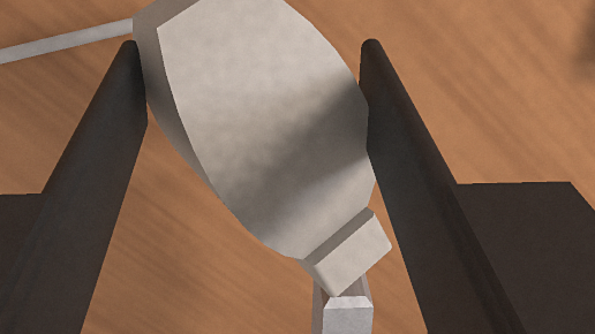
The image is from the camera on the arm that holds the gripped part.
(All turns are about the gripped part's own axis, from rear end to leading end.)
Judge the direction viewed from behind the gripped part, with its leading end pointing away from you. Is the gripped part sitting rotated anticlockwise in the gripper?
Yes
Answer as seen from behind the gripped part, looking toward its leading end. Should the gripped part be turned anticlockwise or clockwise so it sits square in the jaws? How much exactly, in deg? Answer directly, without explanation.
26° clockwise
